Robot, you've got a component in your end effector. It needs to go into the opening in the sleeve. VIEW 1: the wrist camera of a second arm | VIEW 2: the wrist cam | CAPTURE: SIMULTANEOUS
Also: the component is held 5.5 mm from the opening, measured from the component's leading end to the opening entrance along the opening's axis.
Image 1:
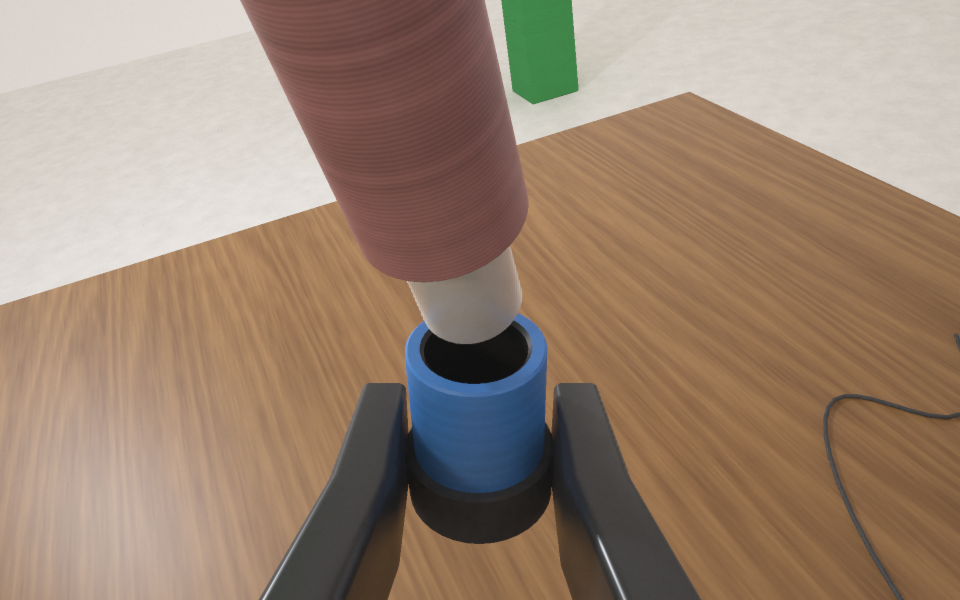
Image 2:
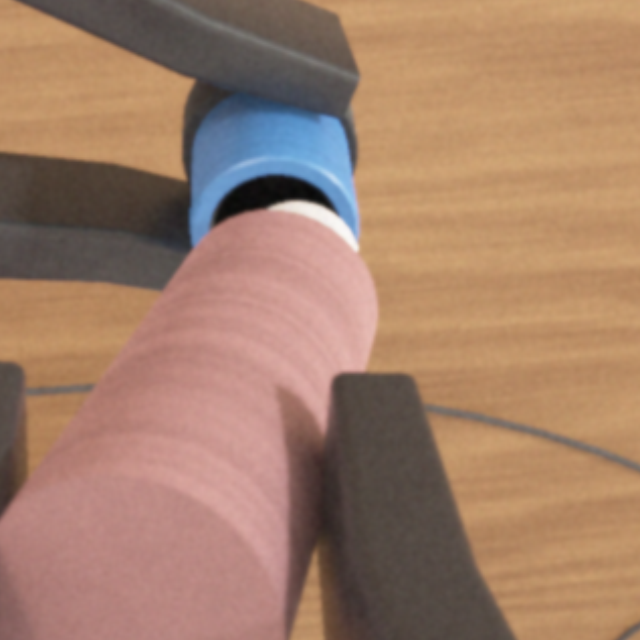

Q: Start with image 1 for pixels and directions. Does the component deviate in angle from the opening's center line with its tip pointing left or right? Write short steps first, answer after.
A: Tip at x=472, y=304
30 mm back along its center line: x=418, y=148
If it were straight, that would be at x=465, y=108
The difference has a component of 46.8 px left
At about 8.37 px/mm, that's 46.8 / 8.37 = 5.6 mm
Its rear end leans asin(5.6 / 30) = 11° that way, so its tip points right
=> right

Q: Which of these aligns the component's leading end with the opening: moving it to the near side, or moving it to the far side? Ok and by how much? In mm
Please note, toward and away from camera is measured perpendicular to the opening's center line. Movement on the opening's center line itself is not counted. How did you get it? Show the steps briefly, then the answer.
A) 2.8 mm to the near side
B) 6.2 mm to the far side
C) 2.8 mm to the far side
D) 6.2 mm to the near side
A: Image 1: tip at x=472, y=304, opening at x=475, y=345
Image 2: tip at x=298, y=259, opening at x=274, y=231
Let g be the gap along the axis, d the offset away from image 1's camera, and s the offset to the right in image 1
s ≈ -0.3 mm
In image 1 it looks 6.1 mm out along the axis: 0.77 g + 0.64 d = 6.1
In image 2 it looks 2.7 mm across the axis (right is positive): 0.92 d - 0.39 s = 2.7
Solving: g = 5.6 mm, d = 2.8 mm
=> A

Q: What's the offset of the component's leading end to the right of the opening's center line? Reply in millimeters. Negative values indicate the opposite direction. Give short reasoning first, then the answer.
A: Tip at x=472, y=304, opening at x=475, y=345
Gap along the axis ≈ 5.5 mm
Pushed straight in, it lands at x=473, y=333
Its miss has a component of 1.8 px left
Scale that way ≈ 6.78 px/mm
Offset = 1.8 / 6.78 = 0.3 mm
=> -0.3

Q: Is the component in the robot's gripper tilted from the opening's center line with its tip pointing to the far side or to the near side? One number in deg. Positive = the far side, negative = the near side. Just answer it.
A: 15
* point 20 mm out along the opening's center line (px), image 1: x=472, y=228
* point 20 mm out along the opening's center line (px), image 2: x=280, y=321
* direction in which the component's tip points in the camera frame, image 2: [0.19, -0.26, 0.95]
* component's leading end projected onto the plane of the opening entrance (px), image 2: x=296, y=236
